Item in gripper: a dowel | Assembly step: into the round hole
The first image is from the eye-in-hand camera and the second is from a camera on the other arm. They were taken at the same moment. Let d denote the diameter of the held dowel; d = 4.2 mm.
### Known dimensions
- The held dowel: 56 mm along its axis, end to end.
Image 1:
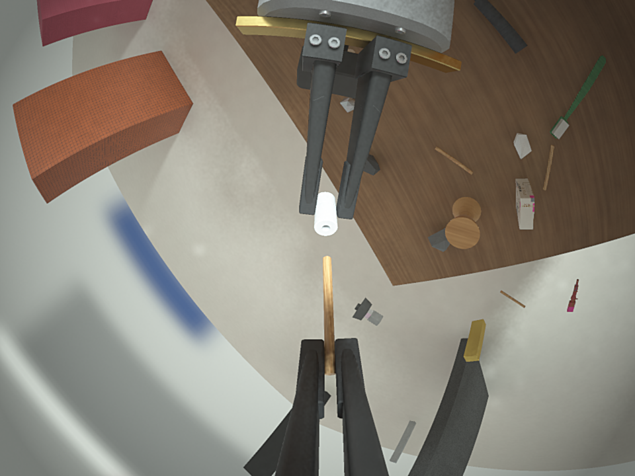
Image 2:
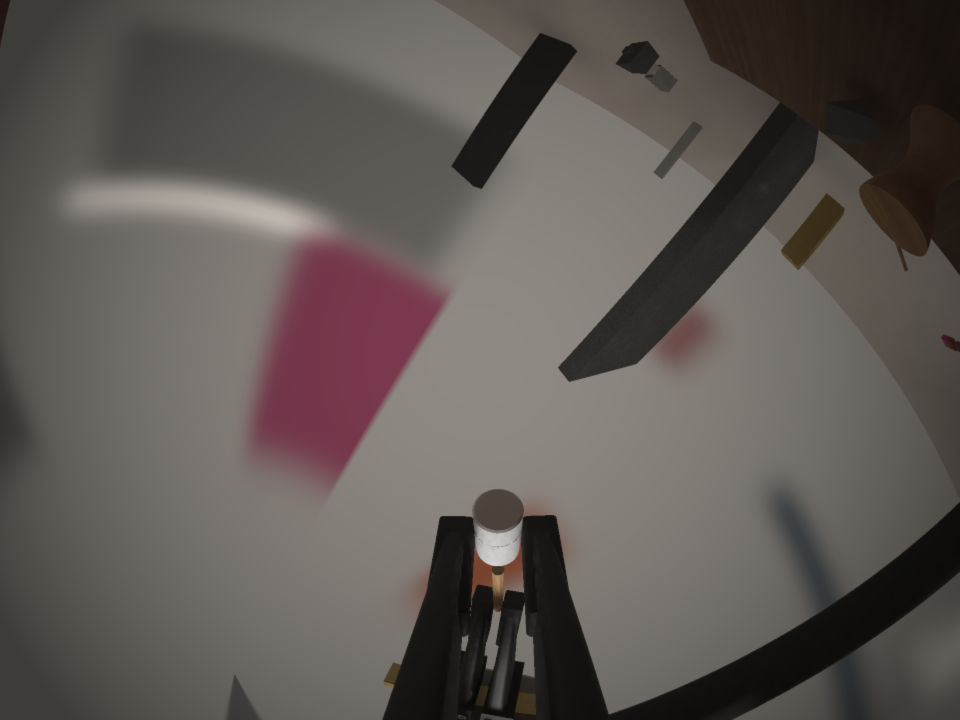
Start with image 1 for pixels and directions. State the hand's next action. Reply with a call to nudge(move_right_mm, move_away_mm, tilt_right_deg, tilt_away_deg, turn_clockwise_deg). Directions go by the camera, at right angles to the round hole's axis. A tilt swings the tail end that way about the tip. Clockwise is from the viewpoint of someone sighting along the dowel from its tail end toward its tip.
nudge(0.0, -0.1, 0, 0, 0)
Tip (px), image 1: (326, 258)
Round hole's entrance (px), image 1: (325, 228)
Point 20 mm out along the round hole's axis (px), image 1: (326, 257)
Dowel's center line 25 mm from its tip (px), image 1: (328, 304)
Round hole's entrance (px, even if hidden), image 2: (498, 547)
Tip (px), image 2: (498, 569)
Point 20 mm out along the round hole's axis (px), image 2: (497, 569)
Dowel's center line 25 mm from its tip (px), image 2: (498, 589)
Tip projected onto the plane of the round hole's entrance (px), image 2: (498, 546)
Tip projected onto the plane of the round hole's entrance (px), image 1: (325, 228)
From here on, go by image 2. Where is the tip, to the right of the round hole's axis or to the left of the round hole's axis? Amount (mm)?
0 mm
